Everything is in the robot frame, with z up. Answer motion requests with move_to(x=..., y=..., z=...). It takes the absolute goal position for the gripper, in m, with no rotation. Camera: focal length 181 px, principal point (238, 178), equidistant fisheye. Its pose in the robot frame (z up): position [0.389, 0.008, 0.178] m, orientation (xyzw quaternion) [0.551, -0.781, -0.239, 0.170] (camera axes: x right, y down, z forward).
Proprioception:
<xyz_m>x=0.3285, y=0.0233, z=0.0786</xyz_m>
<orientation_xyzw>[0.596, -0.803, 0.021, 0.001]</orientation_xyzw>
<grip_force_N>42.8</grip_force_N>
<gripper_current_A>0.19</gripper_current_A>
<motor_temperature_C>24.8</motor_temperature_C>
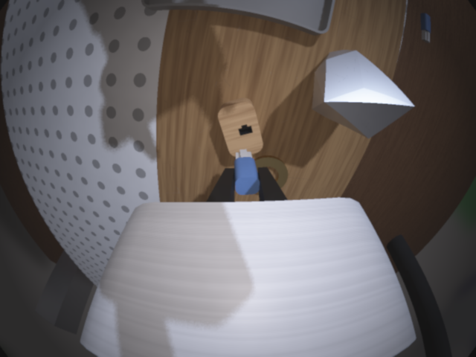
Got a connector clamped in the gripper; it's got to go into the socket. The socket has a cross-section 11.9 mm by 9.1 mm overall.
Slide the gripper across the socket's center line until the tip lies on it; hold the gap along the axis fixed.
move_to(x=0.3377, y=0.0172, z=0.0786)
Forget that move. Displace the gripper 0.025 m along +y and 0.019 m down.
move_to(x=0.3285, y=0.0483, z=0.0596)
